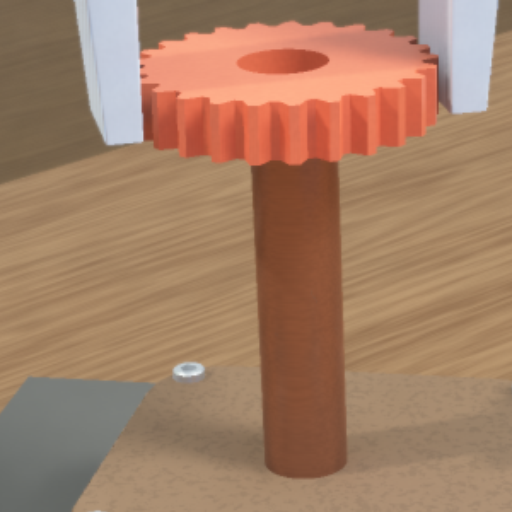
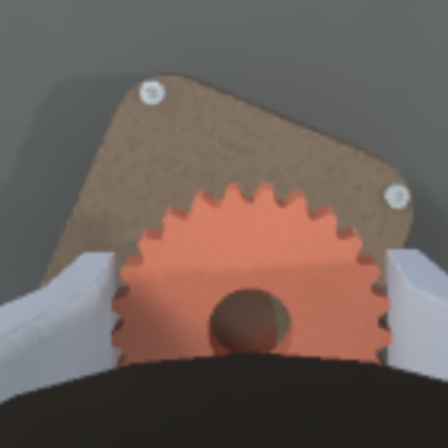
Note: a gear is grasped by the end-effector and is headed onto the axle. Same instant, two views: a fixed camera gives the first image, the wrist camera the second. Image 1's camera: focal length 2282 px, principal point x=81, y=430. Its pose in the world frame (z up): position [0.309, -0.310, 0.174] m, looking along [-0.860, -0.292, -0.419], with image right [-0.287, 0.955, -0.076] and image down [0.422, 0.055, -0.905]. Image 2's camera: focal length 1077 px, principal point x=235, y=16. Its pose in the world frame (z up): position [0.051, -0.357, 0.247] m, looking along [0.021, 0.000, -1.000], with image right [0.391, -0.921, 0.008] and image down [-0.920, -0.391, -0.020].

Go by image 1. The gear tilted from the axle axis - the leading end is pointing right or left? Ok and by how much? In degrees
Left, 1°
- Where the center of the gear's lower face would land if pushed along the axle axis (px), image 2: x=250, y=314
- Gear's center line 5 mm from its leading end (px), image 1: x=283, y=82
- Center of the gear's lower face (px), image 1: x=283, y=117
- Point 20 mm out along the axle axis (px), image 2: x=240, y=374
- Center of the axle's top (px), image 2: x=238, y=334
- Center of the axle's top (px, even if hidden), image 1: x=292, y=118
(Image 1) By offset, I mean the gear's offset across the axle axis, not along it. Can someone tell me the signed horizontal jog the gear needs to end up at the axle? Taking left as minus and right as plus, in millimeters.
+1 mm
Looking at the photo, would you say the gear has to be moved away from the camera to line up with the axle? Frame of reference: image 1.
Yes
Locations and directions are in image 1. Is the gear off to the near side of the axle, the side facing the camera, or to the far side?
near
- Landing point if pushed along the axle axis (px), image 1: x=284, y=126
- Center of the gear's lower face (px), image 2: x=250, y=316
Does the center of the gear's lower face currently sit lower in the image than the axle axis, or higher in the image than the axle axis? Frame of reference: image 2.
Higher
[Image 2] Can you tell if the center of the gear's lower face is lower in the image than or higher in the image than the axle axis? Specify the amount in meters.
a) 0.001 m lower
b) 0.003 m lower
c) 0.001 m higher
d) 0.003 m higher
d
